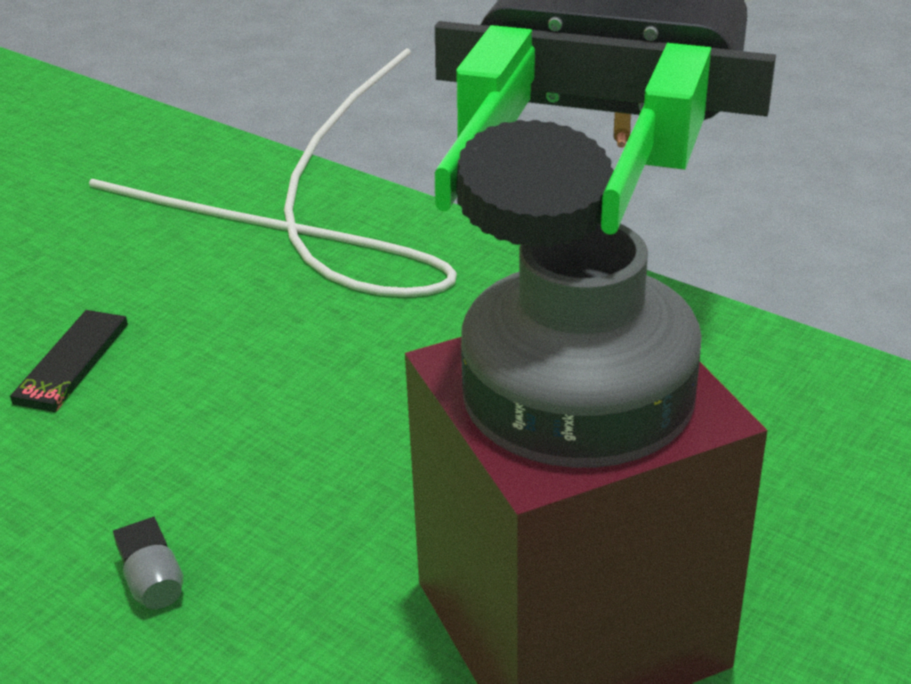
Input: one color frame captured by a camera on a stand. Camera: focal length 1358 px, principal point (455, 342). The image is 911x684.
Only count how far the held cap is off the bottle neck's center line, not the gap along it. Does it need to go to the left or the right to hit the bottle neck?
right
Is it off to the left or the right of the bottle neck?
left
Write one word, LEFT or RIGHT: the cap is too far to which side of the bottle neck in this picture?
LEFT
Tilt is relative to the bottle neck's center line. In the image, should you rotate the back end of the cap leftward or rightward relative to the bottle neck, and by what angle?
Leftward, 5°
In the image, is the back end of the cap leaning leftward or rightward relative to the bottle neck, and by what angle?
Rightward, 5°
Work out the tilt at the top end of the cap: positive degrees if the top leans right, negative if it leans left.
+5°
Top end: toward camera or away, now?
toward
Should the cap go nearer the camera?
Yes
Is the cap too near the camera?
No
